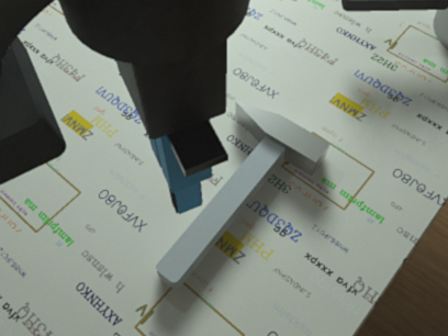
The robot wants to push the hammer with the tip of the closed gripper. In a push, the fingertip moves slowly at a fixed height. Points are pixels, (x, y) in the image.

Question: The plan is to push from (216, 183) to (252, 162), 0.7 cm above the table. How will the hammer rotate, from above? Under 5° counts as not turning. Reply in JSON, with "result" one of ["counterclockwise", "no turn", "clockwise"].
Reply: {"result": "counterclockwise"}
